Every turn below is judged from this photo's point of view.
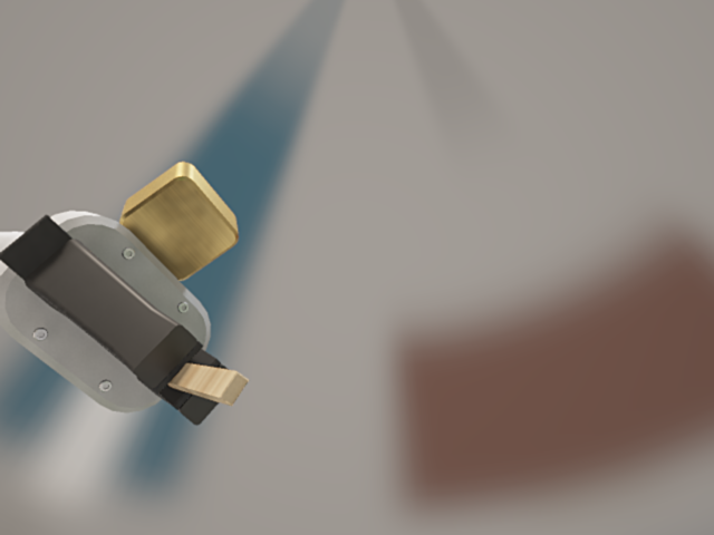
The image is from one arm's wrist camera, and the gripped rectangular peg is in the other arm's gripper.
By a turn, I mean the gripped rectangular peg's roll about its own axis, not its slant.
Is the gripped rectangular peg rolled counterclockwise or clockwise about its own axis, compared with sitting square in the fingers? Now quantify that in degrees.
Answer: 5° counterclockwise
